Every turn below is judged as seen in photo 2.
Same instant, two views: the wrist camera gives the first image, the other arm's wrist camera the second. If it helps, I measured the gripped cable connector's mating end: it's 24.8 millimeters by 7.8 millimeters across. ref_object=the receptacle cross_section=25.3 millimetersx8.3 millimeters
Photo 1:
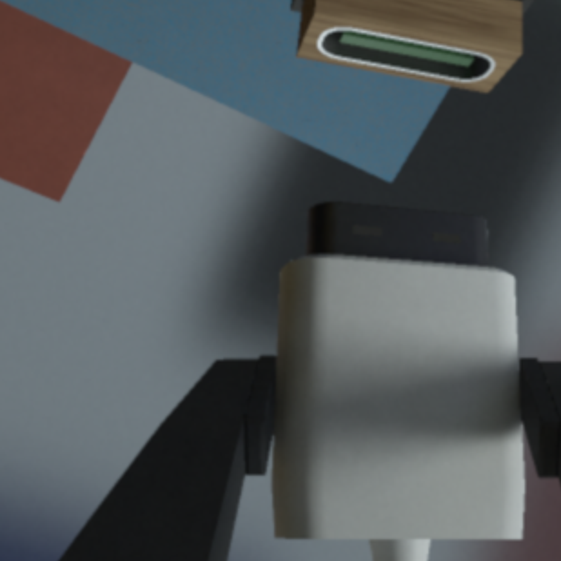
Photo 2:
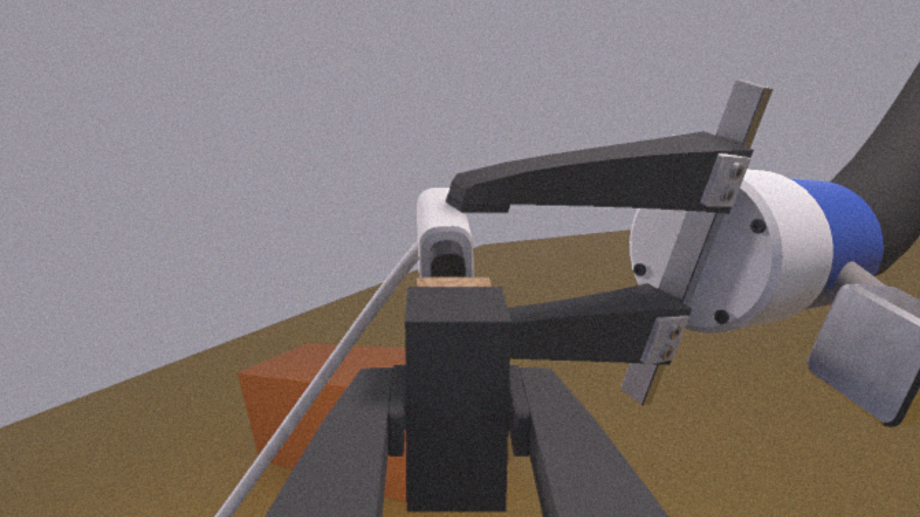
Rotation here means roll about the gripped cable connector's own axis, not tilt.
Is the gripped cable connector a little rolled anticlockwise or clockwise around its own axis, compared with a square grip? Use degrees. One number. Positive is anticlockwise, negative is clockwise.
17
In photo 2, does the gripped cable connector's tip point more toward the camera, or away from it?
Toward
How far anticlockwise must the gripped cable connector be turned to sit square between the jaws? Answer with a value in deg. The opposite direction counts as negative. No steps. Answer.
-17
